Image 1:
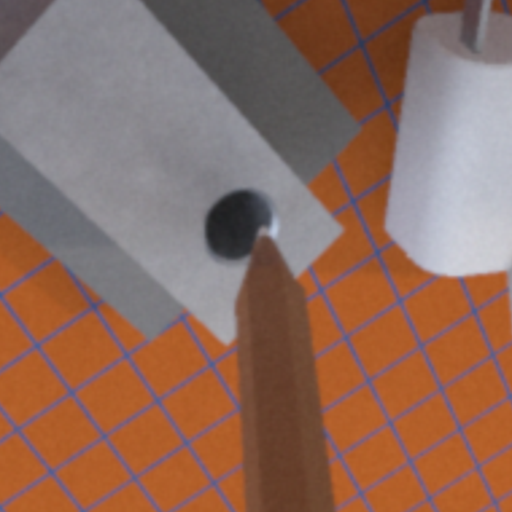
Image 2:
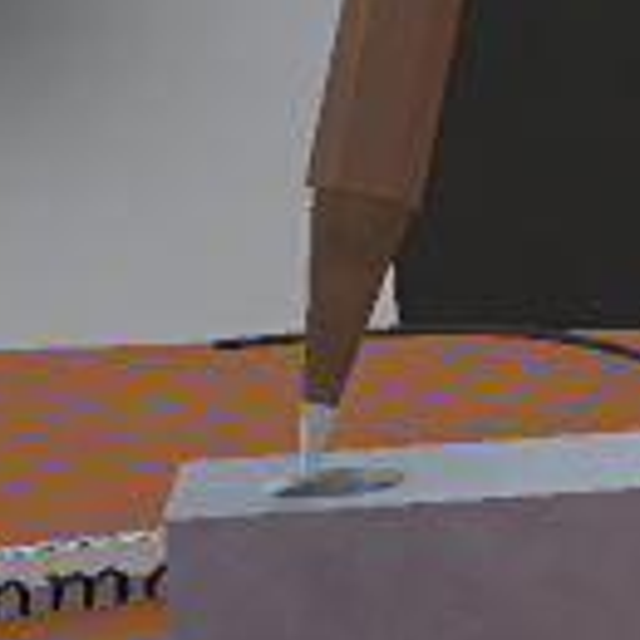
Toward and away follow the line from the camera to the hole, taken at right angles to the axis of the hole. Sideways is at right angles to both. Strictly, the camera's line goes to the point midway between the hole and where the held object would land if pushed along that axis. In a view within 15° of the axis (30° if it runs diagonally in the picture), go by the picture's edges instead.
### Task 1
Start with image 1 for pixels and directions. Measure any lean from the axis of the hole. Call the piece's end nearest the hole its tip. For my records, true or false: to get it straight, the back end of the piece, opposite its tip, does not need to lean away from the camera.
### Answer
False
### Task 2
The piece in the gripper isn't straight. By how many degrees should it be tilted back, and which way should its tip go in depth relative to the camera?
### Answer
14.6°, tip toward the camera
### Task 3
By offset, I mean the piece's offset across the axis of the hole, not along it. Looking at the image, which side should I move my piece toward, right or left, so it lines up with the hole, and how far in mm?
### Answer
Left, 3 mm
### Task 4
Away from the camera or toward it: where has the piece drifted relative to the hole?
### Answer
Away from it
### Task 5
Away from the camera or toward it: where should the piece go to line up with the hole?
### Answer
Toward it
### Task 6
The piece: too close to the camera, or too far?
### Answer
Too far
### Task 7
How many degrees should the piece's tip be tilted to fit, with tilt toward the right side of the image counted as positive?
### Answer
-12.4°
